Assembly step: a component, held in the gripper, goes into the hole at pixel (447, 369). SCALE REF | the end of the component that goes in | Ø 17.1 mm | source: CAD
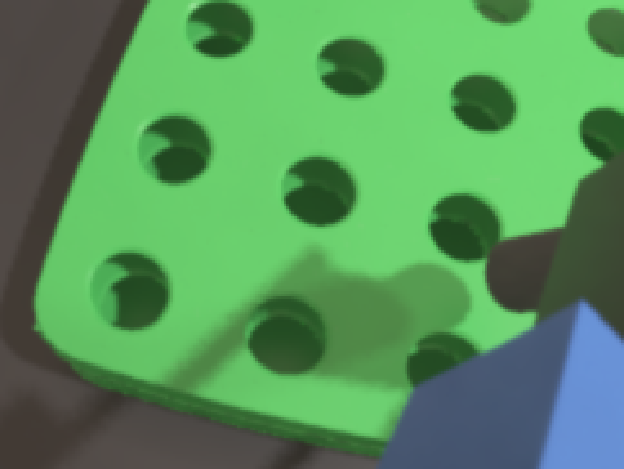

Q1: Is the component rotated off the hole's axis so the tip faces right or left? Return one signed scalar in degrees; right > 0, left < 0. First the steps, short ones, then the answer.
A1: Tip at x=518, y=274
10 mm back along its center line: x=544, y=271
If it were straight, that would be at x=532, y=259
The difference has a component of 13.5 px right
At about 4.7 px/mm, that's 13.5 / 4.7 = 2.9 mm
Its back end leans asin(2.9 / 10) = 17° that way, so its tip points left
Answer: -17
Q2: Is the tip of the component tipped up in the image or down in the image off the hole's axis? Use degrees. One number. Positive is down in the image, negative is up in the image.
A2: -11
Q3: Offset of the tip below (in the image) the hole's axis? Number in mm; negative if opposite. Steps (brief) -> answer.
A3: Tip at x=518, y=274, hole at x=447, y=369
Gap along the axis ≈ 25.9 mm
Pushed straight in, it lands at x=488, y=308
Its miss has a component of 67.7 px up in the image
Scale that way ≈ 3.95 px/mm
Offset = 67.7 / 3.95 = 17.1 mm
Answer: -17.1
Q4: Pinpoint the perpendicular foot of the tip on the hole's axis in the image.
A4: x=472, y=343
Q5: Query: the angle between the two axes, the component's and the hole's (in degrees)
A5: 20°
